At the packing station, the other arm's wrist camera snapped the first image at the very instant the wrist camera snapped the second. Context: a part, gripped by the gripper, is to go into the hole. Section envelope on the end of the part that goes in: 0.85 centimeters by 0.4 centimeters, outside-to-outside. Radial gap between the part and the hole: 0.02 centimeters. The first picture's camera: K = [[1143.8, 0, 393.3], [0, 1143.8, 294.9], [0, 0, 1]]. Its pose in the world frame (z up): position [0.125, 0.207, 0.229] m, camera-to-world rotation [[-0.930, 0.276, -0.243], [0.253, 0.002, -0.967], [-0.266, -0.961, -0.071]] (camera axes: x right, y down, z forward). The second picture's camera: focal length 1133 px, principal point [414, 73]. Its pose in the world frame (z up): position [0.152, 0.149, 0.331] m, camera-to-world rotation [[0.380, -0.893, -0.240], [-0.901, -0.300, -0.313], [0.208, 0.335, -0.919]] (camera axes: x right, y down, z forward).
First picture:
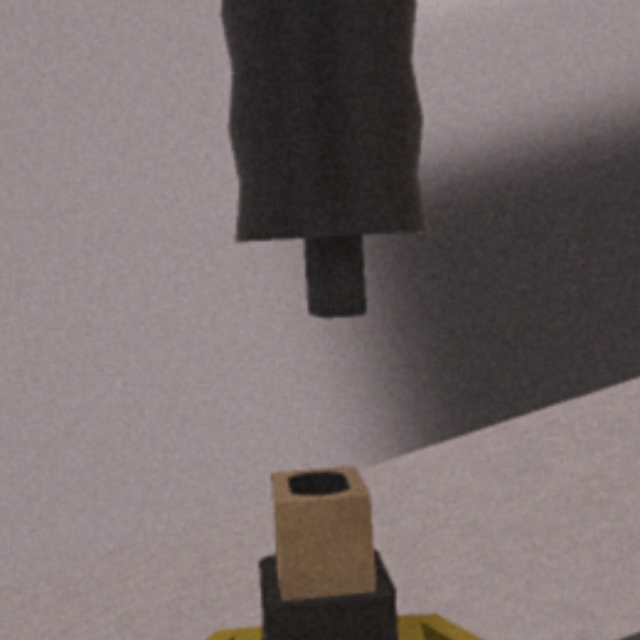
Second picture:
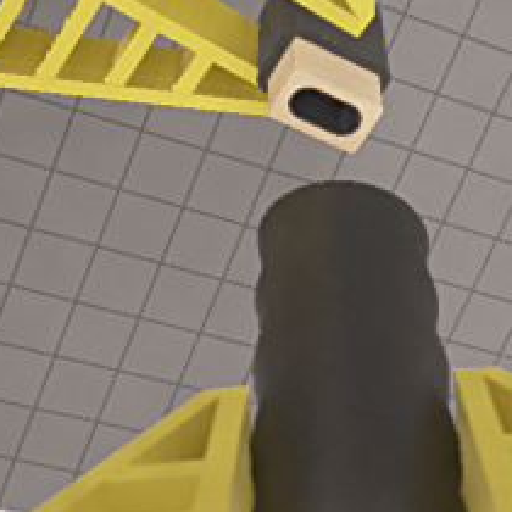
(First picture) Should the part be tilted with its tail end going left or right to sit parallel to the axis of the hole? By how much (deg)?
0 degrees
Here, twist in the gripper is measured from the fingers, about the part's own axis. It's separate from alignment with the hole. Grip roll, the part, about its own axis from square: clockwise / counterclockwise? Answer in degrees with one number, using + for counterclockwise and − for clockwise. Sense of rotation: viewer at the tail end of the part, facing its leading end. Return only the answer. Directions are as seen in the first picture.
-26
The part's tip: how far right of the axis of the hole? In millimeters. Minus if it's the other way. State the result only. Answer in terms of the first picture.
2.3
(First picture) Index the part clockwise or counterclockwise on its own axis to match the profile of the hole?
Clockwise
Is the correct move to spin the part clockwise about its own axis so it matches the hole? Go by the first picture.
Yes
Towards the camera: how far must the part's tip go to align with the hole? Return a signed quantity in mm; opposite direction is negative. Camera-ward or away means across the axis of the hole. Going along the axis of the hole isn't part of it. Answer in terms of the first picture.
3.2
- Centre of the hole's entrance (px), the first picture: [318, 483]
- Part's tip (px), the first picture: [336, 314]
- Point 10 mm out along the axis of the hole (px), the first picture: [310, 359]
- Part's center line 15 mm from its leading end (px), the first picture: [326, 133]
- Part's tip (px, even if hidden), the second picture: [341, 206]
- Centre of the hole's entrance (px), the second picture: [325, 111]
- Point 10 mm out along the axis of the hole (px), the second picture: [327, 160]
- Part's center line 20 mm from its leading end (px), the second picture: [349, 335]
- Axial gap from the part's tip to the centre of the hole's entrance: 13.3 mm
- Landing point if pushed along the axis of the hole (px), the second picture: [337, 138]
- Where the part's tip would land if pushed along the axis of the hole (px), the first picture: [346, 472]
